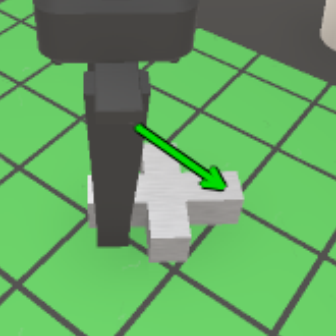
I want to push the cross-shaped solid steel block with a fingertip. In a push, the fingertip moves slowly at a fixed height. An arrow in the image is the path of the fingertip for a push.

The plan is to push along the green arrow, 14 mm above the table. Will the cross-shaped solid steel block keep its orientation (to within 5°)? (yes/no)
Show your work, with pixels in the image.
The push goes from (138, 128) to (221, 186).
In the image, it goes mostly right.
The center of mass is at (163, 199).
The push's line passes above the center of mass.
Pushing right, above the center of mass, turns it clockwise.
Answer: no
